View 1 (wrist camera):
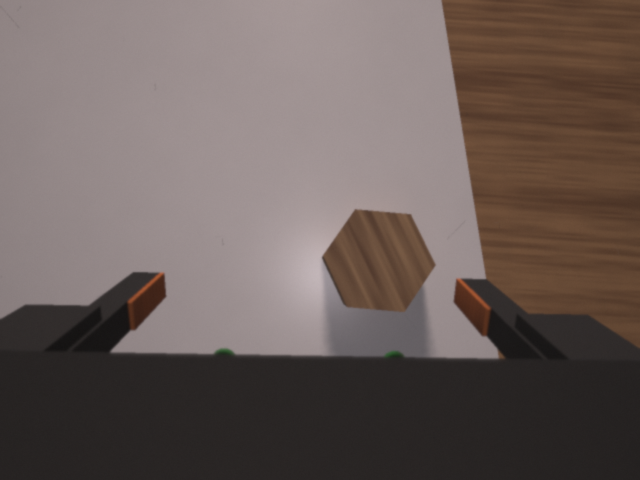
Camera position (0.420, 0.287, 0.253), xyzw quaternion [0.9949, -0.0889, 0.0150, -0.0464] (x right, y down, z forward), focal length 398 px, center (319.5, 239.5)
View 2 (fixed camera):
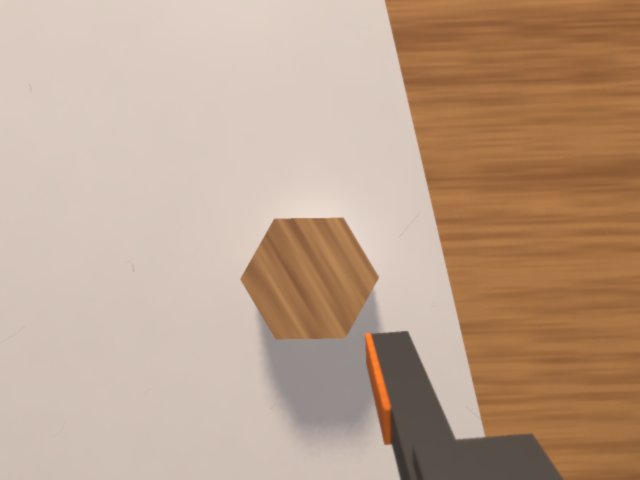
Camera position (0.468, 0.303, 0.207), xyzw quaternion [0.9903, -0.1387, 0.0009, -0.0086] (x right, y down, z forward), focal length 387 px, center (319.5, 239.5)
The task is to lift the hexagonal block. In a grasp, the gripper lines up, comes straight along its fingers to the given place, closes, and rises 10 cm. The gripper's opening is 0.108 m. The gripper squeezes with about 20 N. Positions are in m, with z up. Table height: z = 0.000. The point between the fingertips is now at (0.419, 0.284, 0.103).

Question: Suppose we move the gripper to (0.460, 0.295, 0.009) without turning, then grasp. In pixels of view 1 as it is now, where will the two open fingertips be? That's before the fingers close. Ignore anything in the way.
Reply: (285, 253) and (460, 256)

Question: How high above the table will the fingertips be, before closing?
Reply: 0.009 m

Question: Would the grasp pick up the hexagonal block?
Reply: Yes.

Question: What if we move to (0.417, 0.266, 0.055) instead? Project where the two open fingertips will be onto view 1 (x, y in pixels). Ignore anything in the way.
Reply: (202, 320) and (424, 324)

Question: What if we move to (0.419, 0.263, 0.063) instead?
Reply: (203, 327) and (433, 331)

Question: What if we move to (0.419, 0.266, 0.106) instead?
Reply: (169, 335) and (468, 340)

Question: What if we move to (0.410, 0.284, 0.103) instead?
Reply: (140, 289) and (430, 294)

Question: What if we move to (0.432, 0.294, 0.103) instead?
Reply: (196, 251) and (481, 257)

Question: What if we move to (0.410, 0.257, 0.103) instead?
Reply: (150, 361) and (444, 366)

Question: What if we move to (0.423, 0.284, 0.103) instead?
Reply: (176, 282) and (464, 288)

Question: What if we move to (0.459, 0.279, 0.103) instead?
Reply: (275, 279) and (560, 284)
